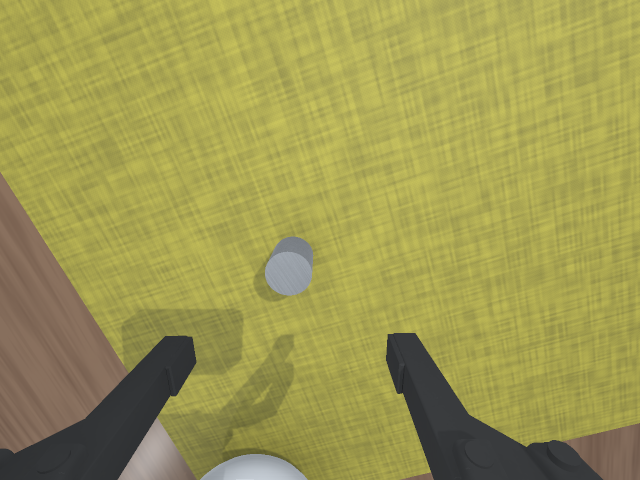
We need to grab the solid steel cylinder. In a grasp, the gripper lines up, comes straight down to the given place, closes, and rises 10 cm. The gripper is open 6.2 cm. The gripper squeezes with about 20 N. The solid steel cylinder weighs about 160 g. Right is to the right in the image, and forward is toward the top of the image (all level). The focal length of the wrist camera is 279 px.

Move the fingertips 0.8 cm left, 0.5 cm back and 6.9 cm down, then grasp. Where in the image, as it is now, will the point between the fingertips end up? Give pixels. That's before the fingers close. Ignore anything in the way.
(288, 276)

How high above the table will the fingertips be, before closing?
4.1 cm

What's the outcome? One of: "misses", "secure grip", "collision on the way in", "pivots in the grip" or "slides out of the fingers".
misses
